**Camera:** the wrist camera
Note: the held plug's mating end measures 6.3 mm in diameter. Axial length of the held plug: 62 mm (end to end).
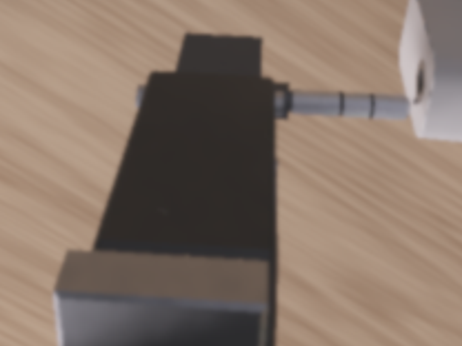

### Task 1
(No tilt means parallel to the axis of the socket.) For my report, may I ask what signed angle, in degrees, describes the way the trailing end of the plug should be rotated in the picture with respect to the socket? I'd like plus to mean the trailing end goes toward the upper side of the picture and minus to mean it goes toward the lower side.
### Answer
+2.6°
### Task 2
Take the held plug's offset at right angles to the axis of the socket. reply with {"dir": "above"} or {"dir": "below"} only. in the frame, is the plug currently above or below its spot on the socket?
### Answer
{"dir": "below"}
